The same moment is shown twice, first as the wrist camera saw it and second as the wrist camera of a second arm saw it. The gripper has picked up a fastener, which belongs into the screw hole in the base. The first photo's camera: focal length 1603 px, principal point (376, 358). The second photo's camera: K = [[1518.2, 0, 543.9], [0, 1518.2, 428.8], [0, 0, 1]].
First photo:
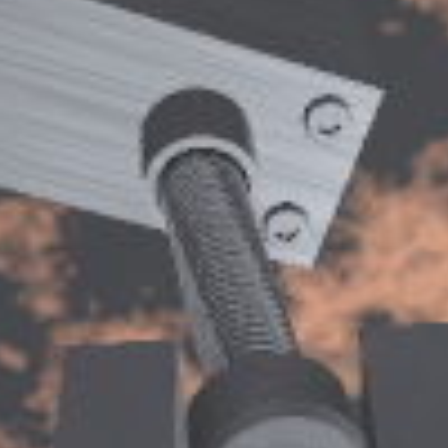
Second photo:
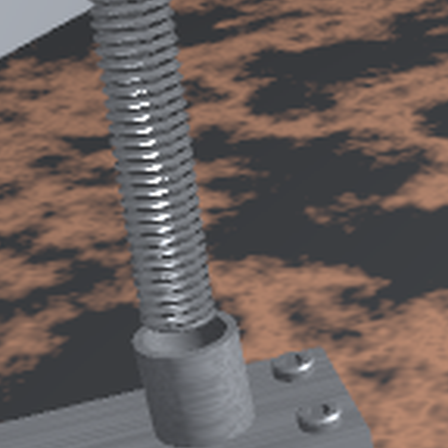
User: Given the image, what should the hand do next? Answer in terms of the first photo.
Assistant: Swing the fastener's back end 4 deg left, pivoting on its leading end. Shift the fastener 0.9 mm farther from the camera. Then slide it straight in.
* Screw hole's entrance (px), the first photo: (202, 190)
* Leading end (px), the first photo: (202, 191)
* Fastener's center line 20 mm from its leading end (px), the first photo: (226, 275)
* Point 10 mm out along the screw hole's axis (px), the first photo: (207, 231)
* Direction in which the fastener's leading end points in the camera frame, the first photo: [-0.21, -0.53, 0.82]
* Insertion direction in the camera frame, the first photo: [-0.15, -0.54, 0.83]
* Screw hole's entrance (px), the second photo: (184, 332)
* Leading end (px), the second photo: (178, 318)
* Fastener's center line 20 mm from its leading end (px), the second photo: (156, 173)
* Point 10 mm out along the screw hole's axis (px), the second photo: (169, 265)
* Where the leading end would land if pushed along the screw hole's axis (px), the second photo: (181, 331)
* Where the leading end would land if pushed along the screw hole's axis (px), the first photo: (201, 183)
